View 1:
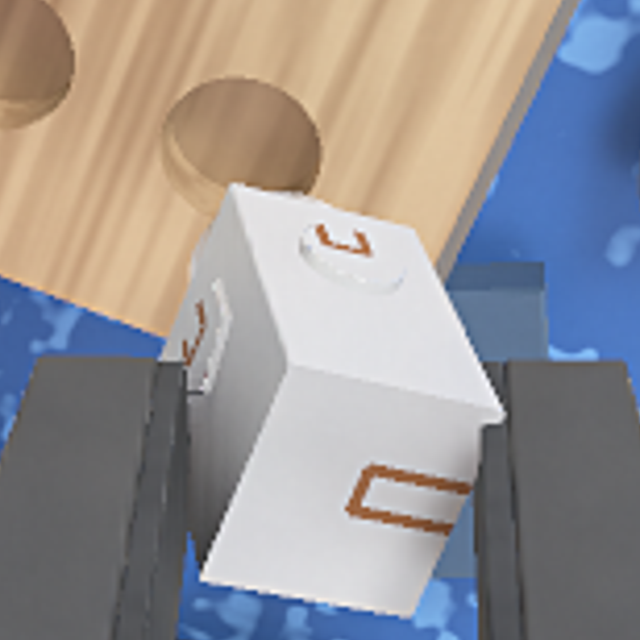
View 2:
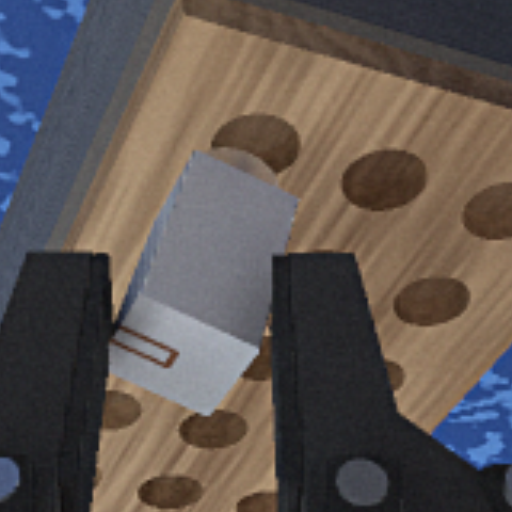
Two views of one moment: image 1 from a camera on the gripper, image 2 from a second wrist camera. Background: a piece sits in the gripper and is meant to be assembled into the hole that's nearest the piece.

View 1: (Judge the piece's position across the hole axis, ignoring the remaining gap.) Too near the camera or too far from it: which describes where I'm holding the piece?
Too far from it.
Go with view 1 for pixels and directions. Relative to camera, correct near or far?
Near
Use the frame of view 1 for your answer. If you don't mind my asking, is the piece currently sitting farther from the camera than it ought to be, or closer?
farther
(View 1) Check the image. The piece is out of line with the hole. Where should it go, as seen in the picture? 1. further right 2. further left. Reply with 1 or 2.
2
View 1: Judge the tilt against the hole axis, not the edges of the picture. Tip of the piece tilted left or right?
Left
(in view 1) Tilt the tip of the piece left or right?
Right
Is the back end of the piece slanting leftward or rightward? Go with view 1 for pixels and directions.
It slants rightward.
